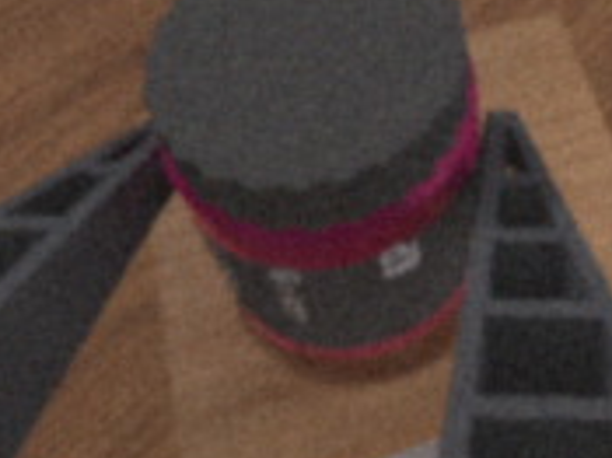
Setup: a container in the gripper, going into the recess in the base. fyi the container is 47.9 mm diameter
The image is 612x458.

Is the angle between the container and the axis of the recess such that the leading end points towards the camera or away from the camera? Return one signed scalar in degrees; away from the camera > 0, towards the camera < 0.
-7
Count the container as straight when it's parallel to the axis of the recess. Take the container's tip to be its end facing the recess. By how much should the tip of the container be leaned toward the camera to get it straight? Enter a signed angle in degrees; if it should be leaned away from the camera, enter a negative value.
-7°
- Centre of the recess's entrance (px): [369, 244]
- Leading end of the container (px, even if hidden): [360, 235]
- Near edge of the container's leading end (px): [381, 346]
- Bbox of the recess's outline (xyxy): [238, 130, 494, 377]
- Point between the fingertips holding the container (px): [348, 125]
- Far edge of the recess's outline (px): [346, 133]
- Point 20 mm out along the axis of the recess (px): [362, 206]
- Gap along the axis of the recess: 6.8 mm
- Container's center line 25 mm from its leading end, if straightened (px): [349, 183]
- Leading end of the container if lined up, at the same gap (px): [367, 232]
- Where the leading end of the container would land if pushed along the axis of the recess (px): [362, 247]
